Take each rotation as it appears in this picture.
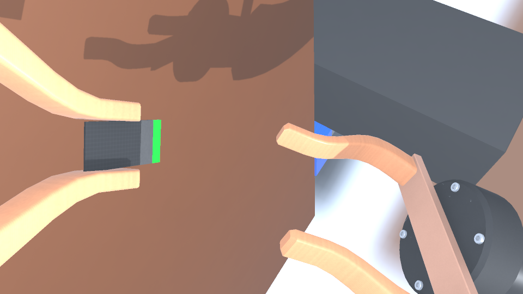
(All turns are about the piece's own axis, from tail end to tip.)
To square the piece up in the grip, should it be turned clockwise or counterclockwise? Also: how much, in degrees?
counterclockwise, 5°
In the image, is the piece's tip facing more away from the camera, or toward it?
away
